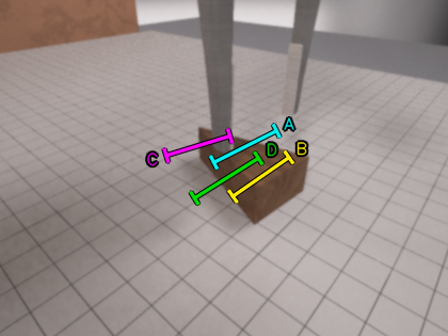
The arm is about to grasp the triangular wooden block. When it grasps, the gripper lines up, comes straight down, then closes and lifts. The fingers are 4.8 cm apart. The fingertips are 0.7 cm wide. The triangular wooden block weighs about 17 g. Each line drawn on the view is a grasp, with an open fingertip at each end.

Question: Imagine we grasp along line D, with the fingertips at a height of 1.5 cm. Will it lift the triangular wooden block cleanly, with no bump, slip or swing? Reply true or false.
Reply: false
